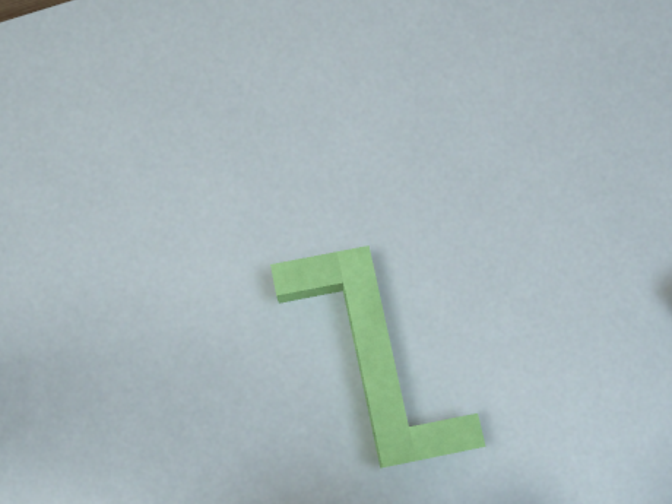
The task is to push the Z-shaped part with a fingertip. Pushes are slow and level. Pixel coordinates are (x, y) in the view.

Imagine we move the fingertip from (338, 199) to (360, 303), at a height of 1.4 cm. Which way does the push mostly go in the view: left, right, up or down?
down

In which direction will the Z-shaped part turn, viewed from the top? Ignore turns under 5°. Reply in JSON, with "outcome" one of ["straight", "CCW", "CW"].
{"outcome": "straight"}
